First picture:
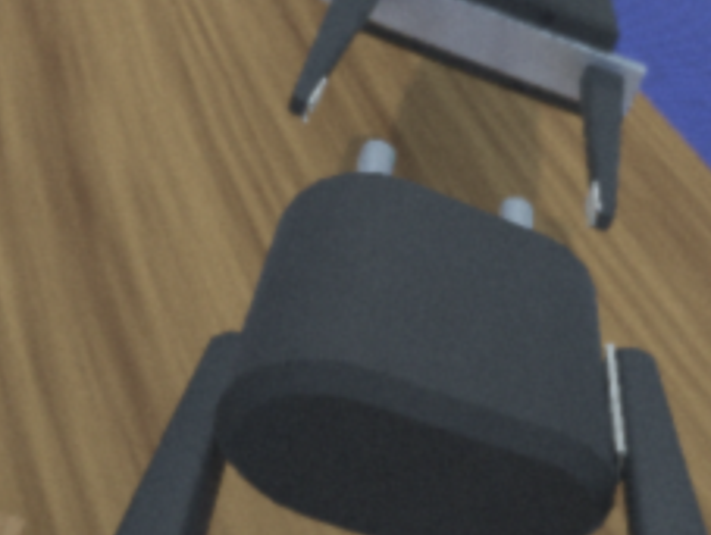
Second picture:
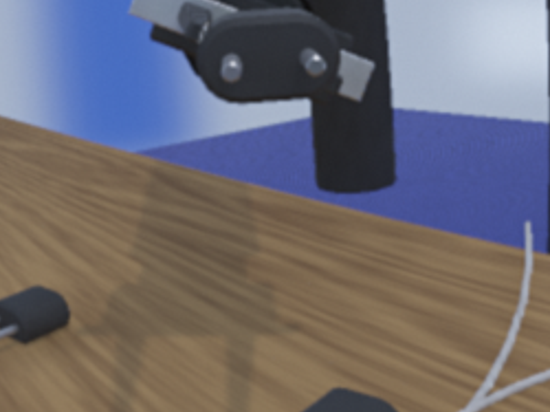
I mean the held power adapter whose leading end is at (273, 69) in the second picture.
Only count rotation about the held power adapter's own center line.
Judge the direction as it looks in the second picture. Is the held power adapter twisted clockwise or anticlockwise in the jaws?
anticlockwise
